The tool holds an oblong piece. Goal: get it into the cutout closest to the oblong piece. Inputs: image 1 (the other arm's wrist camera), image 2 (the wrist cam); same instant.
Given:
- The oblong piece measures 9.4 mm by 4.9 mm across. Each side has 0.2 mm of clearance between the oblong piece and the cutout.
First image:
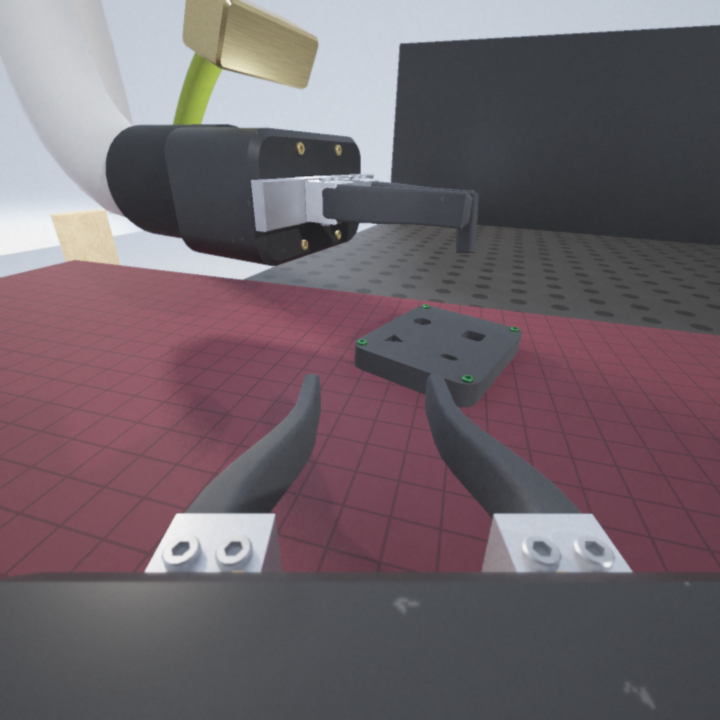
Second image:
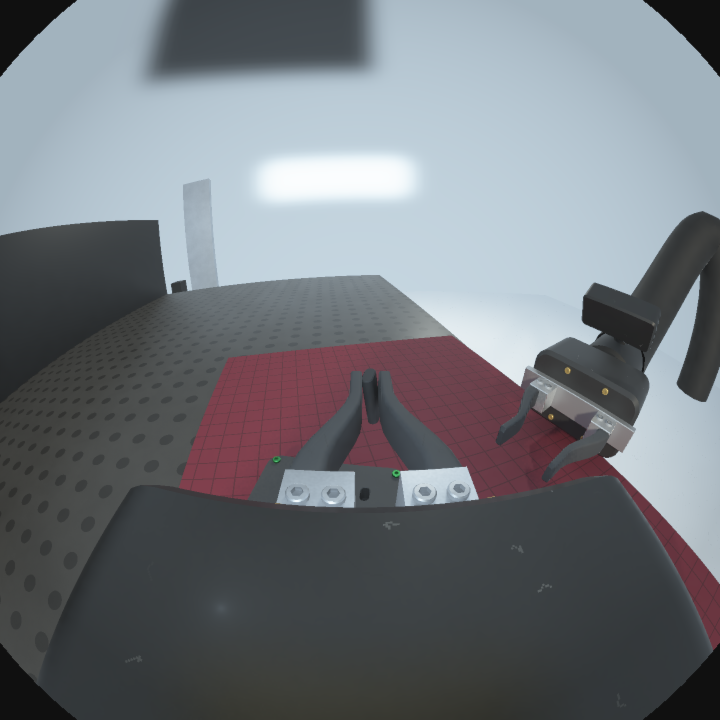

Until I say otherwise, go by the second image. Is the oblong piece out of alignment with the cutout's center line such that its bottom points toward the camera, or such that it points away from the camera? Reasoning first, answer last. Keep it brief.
If it were straight, the oblong piece would be seen about 53° from end-on
It's seen about 45° from end-on
Its back end leans 53 - 45 = 8° toward the camera, so its bottom points away from the camera
Answer: Away
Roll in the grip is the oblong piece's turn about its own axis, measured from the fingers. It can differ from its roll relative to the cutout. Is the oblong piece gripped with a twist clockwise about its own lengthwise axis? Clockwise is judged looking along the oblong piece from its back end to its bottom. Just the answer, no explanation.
Yes
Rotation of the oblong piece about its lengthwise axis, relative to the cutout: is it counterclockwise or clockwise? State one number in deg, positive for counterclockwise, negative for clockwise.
-9
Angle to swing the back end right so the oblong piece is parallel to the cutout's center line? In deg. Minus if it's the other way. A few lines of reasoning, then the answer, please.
Bottom at (374,417)
20 mm back along its center line: (369,383)
If it were straight, that would be at (375,379)
The difference has a component of 5.6 px left
At about 2.41 px/mm, that's 5.6 / 2.41 = 2.3 mm
Its back end leans asin(2.3 / 20) = 7° that way, so its bottom points right
Answer: 7
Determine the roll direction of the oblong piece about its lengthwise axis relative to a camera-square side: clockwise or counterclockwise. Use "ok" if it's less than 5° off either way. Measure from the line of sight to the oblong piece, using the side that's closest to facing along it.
Clockwise
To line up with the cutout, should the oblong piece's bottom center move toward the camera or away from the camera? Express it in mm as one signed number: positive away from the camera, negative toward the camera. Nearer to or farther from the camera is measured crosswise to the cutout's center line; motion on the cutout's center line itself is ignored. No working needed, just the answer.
-0.6
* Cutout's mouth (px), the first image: (449,356)
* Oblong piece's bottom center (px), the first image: (465,252)
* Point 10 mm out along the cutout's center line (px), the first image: (452,339)
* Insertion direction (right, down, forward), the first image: [-0.03, 0.88, 0.47]
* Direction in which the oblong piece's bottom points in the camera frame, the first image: [0.04, 0.95, 0.31]
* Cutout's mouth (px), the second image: (364,493)
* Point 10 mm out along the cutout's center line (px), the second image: (364,483)
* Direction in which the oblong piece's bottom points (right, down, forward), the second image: [0.13, 0.82, 0.55]
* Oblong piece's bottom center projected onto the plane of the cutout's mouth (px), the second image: (372,493)
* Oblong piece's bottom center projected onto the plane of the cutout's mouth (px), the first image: (447,360)
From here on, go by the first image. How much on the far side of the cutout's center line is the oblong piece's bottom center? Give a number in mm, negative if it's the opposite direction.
-4.7
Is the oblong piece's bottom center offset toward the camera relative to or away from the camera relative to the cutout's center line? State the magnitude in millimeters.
Toward, 4.7 mm
